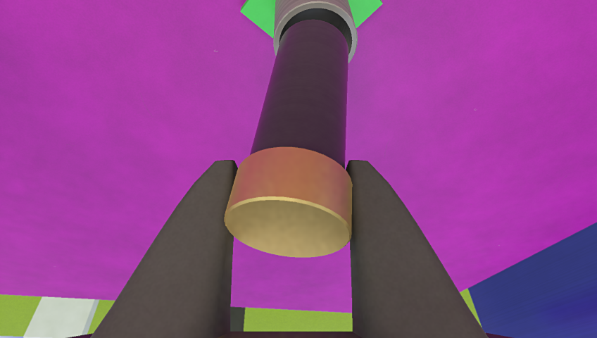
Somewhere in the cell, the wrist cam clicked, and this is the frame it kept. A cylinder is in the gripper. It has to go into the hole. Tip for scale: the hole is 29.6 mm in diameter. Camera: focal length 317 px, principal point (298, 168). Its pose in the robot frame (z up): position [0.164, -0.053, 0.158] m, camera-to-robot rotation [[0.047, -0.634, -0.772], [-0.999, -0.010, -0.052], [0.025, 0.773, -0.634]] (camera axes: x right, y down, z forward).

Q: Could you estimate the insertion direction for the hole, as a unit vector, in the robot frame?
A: [0.00, 0.00, -1.00]
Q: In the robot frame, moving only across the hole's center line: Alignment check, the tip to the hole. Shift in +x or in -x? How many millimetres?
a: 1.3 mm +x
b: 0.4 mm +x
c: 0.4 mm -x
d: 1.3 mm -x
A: d
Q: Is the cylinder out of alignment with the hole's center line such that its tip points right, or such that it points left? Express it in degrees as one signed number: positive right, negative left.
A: 8
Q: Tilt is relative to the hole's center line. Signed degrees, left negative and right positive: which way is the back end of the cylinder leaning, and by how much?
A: -8°
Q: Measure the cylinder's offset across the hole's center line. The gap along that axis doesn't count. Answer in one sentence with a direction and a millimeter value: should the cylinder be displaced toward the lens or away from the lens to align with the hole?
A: It should be displaced 1.5 mm away from the lens.
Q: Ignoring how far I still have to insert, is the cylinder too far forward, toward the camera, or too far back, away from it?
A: It's too far forward.
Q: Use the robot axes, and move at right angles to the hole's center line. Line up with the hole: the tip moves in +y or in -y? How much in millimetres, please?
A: -y, 1.4 mm
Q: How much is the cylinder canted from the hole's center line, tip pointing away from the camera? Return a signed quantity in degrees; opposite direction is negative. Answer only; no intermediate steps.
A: -1
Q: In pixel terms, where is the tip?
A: (313, 53)
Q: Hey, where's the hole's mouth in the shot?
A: (315, 45)
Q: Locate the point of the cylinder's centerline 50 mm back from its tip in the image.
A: (298, 151)
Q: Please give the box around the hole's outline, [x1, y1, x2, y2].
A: [279, 8, 352, 76]
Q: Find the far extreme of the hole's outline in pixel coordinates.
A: (318, 76)
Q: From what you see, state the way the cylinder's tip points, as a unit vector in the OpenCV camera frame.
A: [0.11, -0.79, 0.60]
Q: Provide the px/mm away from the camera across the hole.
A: 2.3
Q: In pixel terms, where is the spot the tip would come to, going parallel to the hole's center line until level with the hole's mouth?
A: (312, 42)
